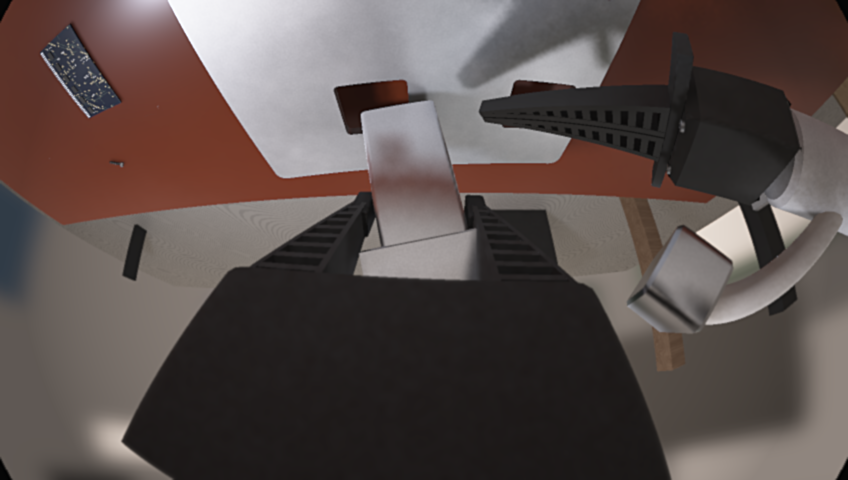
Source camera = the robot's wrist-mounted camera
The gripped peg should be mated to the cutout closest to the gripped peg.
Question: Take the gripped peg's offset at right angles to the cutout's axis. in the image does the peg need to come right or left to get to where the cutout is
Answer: left
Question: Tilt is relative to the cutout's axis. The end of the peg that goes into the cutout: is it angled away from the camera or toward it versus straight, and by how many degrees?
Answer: Toward the camera, 8°
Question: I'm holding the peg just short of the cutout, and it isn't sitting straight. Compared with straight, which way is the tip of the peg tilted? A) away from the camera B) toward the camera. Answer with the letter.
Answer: B
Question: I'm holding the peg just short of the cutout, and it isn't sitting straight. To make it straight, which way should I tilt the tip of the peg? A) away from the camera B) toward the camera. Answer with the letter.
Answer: A
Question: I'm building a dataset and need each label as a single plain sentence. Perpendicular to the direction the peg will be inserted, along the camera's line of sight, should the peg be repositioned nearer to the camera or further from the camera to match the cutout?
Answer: It should be repositioned nearer to the camera.
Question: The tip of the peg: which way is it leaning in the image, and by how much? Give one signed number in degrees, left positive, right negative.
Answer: 9°
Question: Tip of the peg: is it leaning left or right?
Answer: Left.
